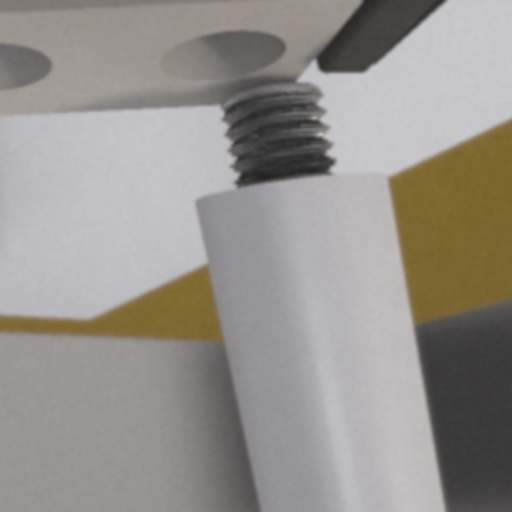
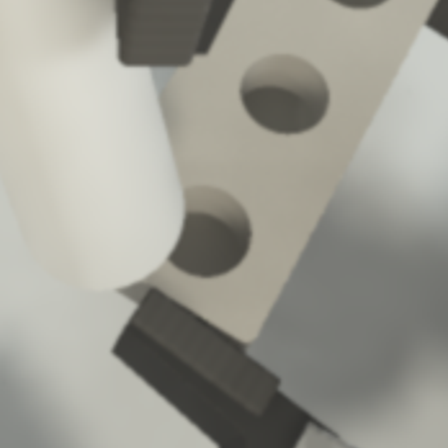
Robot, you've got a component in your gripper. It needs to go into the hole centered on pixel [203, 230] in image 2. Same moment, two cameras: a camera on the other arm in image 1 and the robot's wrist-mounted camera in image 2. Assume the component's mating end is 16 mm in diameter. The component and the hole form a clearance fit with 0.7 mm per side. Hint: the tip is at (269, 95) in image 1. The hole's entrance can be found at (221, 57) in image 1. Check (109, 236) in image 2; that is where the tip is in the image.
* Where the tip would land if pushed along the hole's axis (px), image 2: (109, 237)
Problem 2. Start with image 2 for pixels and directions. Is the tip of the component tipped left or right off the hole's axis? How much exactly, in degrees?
Right, 7 degrees
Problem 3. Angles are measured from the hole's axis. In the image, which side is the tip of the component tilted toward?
Right
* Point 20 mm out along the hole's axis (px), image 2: (215, 192)
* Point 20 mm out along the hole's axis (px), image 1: (242, 198)
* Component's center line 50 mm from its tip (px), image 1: (336, 442)
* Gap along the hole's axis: 1.0 mm
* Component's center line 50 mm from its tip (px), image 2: (74, 122)
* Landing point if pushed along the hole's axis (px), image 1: (268, 89)
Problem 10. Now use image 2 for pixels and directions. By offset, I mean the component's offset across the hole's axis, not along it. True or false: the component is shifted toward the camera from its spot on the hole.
True
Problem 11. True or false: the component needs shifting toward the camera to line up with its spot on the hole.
False
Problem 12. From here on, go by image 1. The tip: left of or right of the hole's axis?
Right
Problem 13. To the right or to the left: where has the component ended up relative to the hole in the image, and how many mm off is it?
To the right, 5.8 mm
